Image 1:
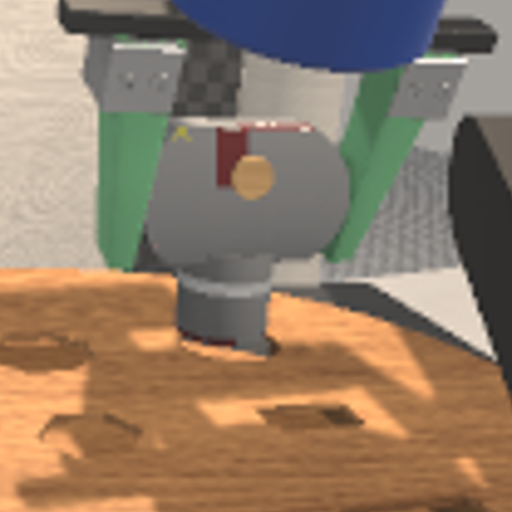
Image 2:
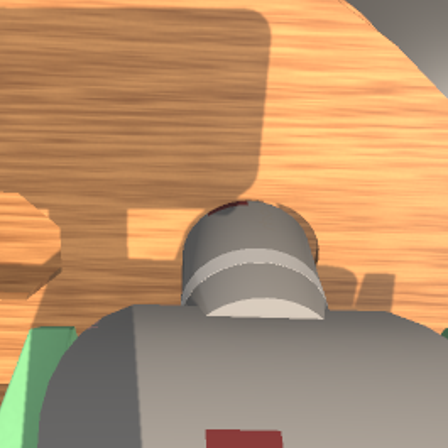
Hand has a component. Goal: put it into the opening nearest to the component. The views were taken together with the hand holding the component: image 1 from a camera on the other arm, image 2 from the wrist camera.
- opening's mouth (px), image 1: (229, 341)
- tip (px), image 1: (220, 331)
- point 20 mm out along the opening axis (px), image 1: (236, 271)
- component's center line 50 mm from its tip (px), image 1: (236, 153)
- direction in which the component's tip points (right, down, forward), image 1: [-0.08, 0.97, 0.22]
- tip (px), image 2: (245, 251)
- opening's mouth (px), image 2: (252, 256)
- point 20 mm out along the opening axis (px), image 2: (264, 339)
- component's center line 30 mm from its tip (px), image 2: (264, 392)
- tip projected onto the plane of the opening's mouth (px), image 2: (244, 244)
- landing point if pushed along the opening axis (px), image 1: (219, 338)
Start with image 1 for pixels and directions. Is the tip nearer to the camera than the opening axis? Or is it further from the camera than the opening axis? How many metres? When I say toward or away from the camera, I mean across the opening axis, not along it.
further, 0.0019 m
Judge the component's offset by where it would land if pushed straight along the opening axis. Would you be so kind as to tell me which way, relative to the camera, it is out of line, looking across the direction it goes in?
Away from the camera
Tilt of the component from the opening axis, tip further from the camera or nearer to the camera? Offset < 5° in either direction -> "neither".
neither
